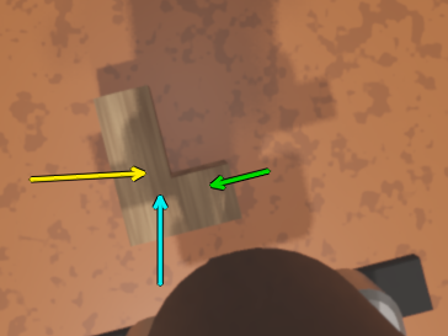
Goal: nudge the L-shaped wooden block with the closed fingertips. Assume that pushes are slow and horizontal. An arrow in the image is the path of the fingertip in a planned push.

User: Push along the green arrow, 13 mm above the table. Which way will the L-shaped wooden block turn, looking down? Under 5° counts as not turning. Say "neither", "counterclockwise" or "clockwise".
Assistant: clockwise

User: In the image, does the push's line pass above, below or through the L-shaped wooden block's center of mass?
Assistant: Below it

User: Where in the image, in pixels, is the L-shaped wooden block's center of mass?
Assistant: (158, 171)

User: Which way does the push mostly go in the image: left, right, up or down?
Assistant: left

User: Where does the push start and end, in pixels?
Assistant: From (267, 171) to (212, 185)
